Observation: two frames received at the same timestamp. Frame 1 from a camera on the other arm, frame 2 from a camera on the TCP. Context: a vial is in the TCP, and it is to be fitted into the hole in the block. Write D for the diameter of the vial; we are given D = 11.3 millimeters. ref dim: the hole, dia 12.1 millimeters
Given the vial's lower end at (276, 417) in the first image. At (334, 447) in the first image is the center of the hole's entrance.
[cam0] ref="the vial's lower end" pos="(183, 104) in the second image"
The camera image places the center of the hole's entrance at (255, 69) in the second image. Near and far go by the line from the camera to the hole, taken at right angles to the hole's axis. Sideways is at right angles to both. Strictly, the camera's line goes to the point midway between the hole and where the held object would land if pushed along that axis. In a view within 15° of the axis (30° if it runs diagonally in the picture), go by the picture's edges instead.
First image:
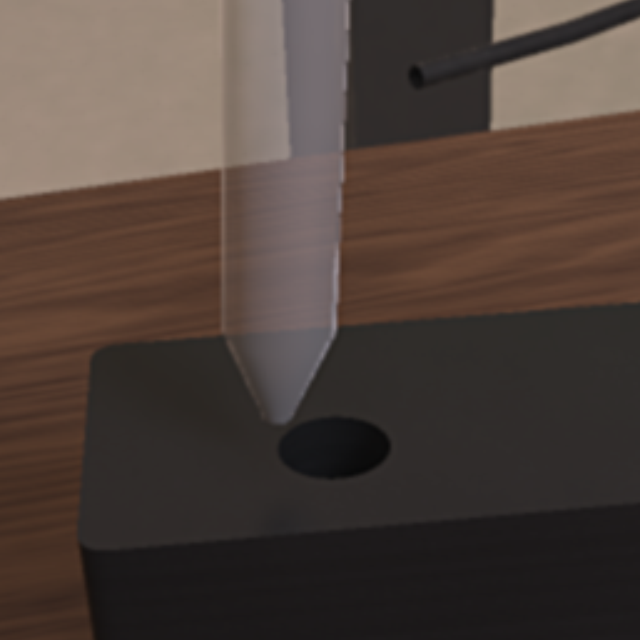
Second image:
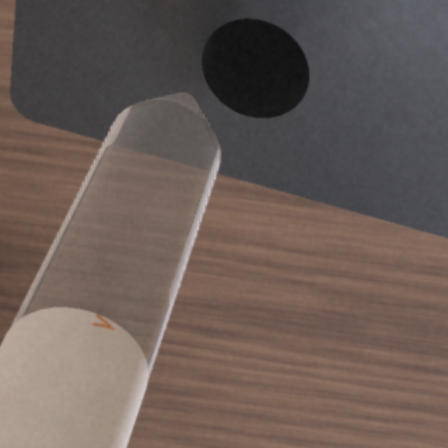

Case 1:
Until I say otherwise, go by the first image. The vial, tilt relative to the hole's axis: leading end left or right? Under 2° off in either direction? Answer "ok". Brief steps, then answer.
Leading end at (276, 417)
30 mm back along its center line: (282, 136)
If it were straight, that would be at (259, 139)
The difference has a component of 22.9 px right
At about 10.85 px/mm, that's 22.9 / 10.85 = 2.1 mm
Its tail end leans asin(2.1 / 30) = 4° that way, so its leading end points left
Answer: Left

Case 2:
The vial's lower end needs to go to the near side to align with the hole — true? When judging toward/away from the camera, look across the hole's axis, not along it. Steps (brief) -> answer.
The first image: leading end at (276, 417), hole at (334, 447)
The second image: leading end at (183, 104), hole at (255, 69)
Let g be the gap along the axis, d the offset away from the first image's camera, and s the offset to the right in the first image
s ≈ -5.8 mm
In the first image it looks 3.3 mm out along the axis: 0.84 g + 0.55 d + 0.01 s = 3.3
In the second image it looks 6.9 mm out along the axis: 0.48 g - 0.86 d - 0.15 s = 6.9
Solving: g = 6.3 mm, d = -3.5 mm
Answer: No

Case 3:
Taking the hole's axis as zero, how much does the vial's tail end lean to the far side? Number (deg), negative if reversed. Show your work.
Leading end at (276, 417)
30 mm back along its center line: (282, 136)
If it were straight, that would be at (259, 139)
The difference has a component of 3.2 px to the far side
At about 4.0 px/mm, that's 3.2 / 4.0 = 0.8 mm
Its tail end leans asin(0.8 / 30) = 2° that way, so its leading end points to the near side
Answer: +2
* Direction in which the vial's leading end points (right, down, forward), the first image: [-0.03, 0.87, 0.49]
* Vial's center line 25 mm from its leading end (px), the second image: (132, 228)
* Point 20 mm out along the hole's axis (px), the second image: (211, 158)
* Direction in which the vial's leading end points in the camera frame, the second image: [0.00, -0.59, 0.81]
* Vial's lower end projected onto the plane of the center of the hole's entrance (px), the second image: (198, 78)
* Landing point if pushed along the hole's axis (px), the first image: (280, 468)

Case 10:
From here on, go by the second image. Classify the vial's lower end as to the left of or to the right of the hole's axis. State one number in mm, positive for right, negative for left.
-5.0

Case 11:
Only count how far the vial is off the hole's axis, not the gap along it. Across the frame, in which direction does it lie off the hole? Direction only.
left
